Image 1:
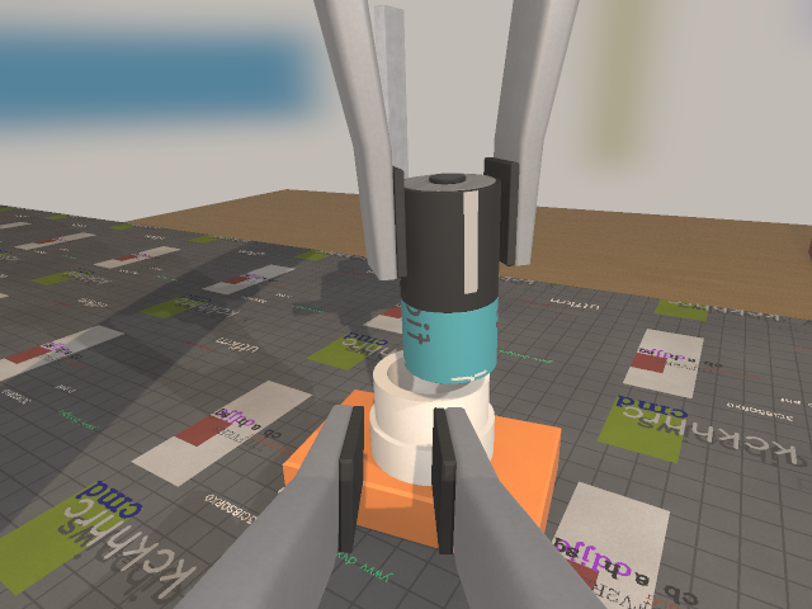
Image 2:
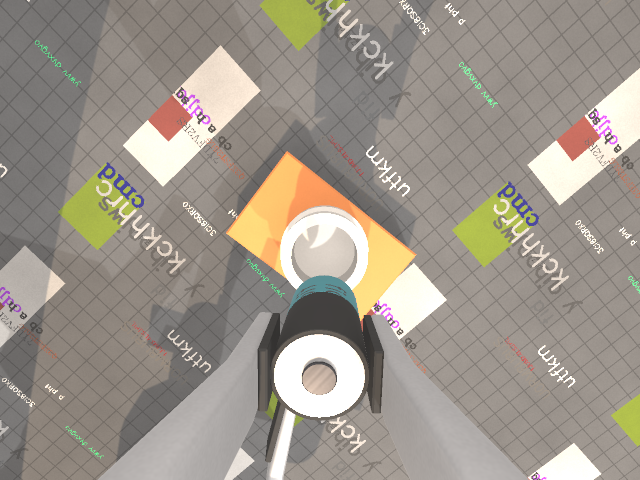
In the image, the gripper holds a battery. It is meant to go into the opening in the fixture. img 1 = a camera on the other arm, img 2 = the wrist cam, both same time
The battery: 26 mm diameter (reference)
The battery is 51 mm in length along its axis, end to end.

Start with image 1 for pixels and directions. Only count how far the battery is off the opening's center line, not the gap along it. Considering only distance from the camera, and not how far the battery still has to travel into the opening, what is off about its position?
It is too close to the camera
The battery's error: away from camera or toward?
Toward the camera.
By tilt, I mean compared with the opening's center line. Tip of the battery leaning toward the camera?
No
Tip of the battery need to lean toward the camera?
Yes
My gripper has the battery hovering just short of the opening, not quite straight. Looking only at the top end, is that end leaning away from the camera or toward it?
Toward the camera.
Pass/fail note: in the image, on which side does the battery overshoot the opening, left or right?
Right
